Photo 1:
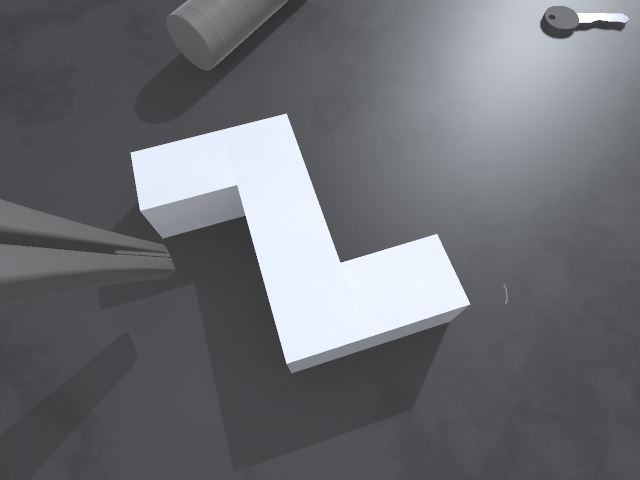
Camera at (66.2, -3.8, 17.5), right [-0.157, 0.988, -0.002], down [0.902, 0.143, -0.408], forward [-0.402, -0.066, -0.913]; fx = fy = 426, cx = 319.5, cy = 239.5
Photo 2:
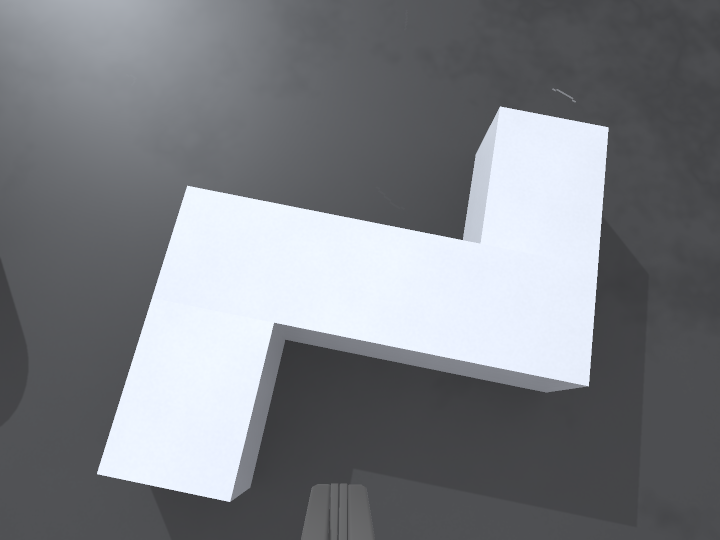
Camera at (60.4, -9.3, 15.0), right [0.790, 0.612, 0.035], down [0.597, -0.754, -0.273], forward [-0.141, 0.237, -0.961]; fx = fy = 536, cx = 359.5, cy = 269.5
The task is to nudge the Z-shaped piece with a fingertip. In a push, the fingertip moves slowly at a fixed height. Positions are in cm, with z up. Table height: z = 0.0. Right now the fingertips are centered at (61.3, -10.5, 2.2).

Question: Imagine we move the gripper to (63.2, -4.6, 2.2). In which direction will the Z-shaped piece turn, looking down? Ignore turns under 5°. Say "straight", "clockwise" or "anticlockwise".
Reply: anticlockwise

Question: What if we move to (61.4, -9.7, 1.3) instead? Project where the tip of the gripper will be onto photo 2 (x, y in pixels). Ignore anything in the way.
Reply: (363, 460)

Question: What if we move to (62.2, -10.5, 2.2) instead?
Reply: (369, 517)
